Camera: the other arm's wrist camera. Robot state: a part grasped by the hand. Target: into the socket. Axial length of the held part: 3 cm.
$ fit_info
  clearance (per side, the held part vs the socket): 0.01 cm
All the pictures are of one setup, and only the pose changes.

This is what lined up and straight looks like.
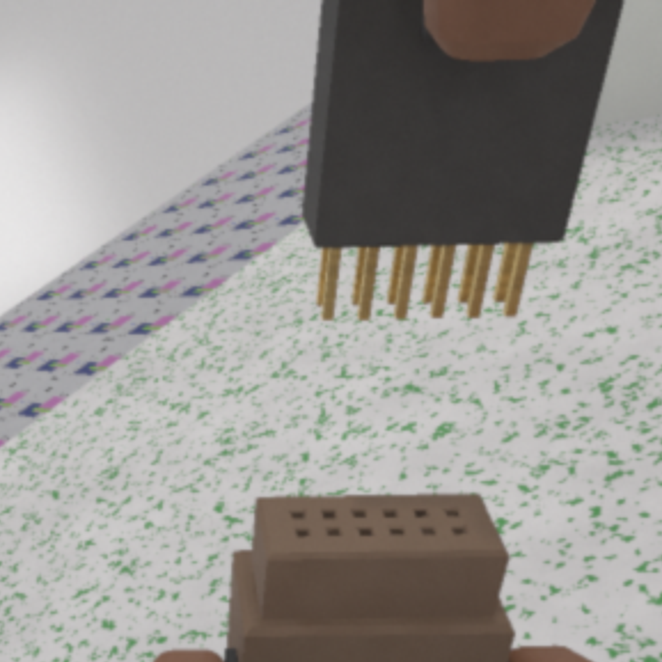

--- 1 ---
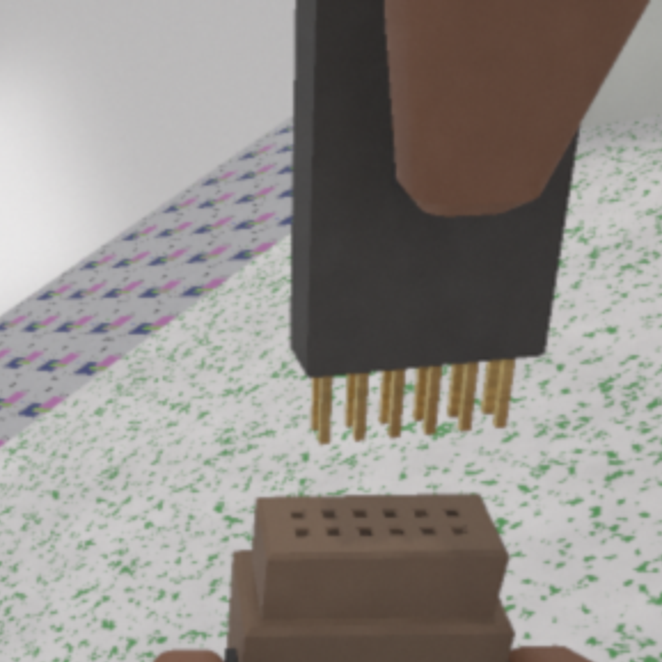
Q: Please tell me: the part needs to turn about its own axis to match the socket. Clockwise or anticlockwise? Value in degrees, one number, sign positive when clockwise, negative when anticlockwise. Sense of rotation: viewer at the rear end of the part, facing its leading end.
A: 3.4

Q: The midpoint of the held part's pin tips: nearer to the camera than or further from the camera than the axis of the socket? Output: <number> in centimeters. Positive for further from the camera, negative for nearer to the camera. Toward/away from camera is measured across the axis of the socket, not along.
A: -0.33

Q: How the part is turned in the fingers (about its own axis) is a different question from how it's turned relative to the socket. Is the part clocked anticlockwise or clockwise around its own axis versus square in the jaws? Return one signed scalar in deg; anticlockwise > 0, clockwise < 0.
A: 0.2

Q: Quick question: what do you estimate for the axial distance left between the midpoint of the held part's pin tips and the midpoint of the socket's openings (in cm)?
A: 1.07

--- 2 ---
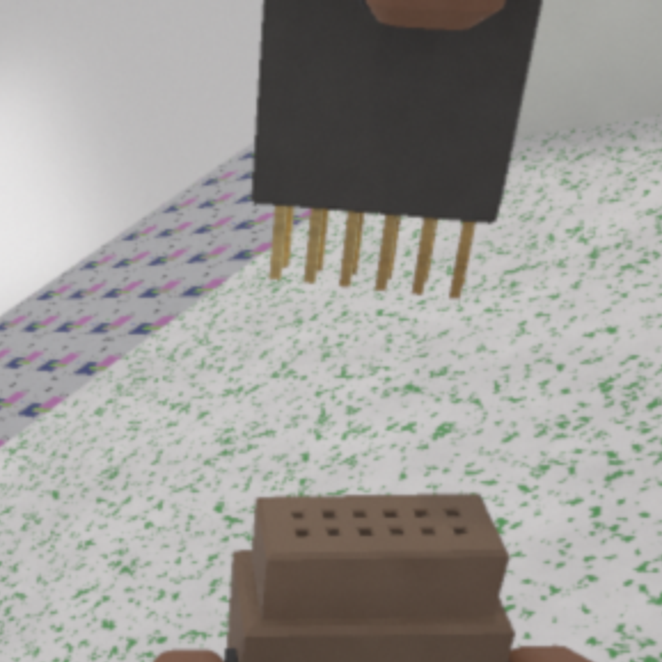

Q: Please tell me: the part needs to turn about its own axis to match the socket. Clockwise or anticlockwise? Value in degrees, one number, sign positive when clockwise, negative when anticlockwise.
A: -20.1

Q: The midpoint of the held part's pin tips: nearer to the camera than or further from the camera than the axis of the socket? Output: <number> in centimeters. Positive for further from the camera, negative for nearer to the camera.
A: 0.15

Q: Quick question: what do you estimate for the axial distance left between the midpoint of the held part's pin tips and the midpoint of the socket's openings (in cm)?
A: 1.95

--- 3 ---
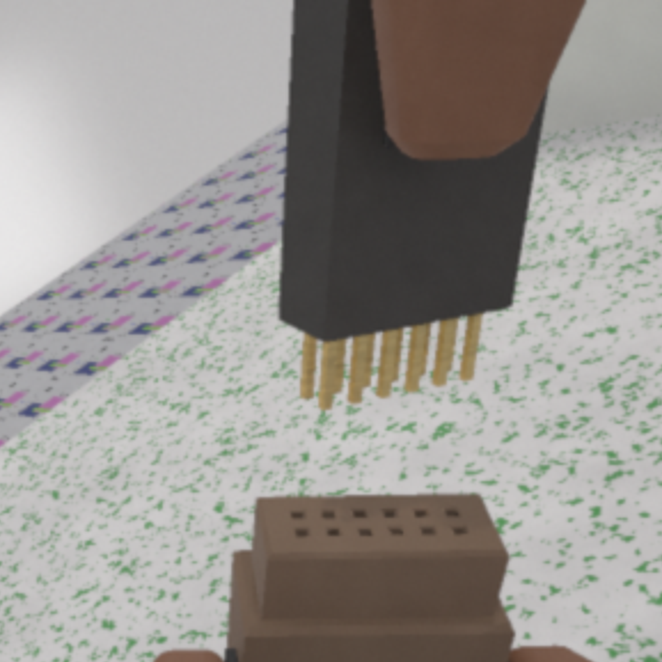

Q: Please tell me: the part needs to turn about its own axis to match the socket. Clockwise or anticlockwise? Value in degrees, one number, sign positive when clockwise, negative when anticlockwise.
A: 23.6

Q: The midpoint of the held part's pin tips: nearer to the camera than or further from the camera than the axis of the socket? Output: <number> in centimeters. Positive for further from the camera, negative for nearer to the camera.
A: 0.13

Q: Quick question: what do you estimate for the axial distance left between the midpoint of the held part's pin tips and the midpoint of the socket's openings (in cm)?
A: 1.13

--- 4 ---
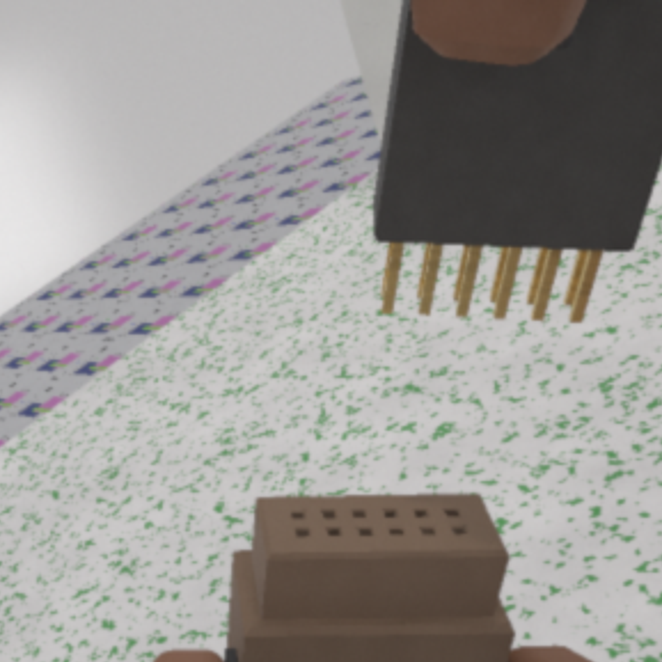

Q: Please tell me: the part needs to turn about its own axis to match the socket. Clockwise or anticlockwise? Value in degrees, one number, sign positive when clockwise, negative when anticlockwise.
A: -9.1

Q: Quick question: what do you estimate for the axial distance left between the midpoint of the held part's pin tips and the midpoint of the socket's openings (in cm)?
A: 1.84

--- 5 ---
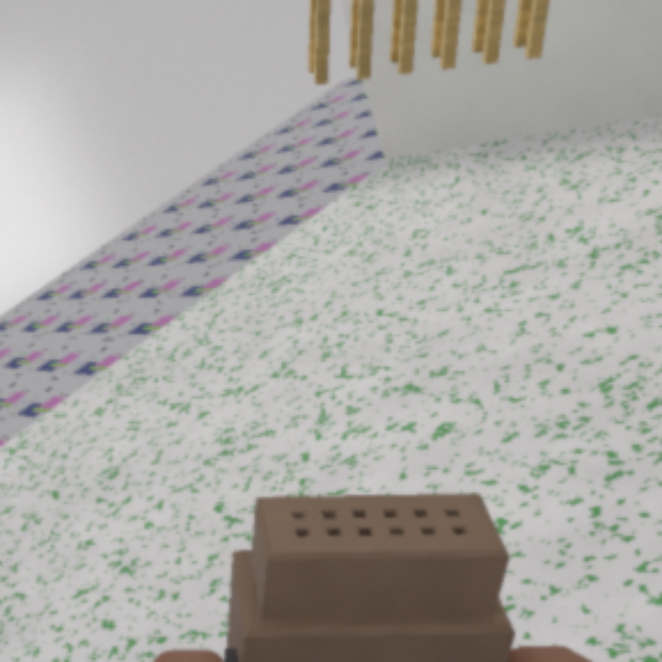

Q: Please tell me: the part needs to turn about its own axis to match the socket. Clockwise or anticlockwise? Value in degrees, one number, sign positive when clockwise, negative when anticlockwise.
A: 0.4

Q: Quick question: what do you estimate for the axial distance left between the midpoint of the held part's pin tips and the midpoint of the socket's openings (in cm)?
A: 3.40

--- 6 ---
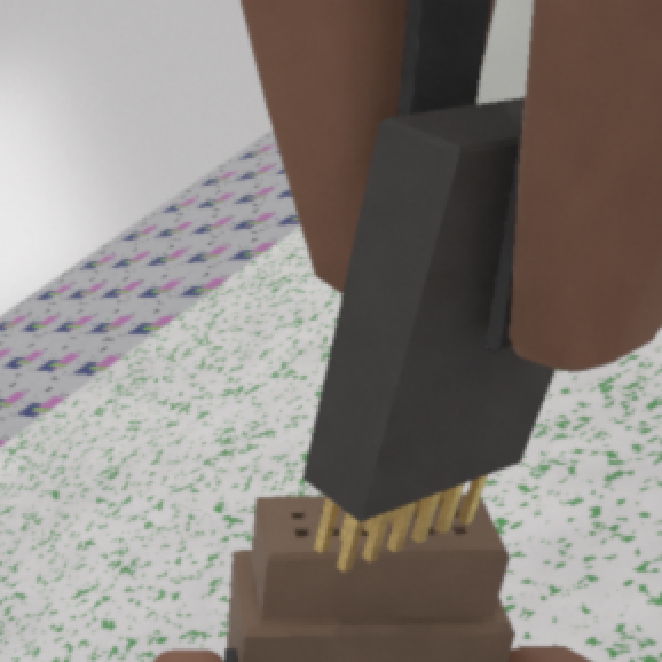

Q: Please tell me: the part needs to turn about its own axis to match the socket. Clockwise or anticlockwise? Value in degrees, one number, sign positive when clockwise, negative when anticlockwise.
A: 33.1

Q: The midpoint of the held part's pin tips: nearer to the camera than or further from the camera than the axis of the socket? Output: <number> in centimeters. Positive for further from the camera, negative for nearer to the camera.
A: -0.53

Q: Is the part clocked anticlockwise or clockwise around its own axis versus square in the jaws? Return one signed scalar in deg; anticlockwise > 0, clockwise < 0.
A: -4.8

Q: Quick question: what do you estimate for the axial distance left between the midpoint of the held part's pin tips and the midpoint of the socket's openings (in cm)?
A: 0.26
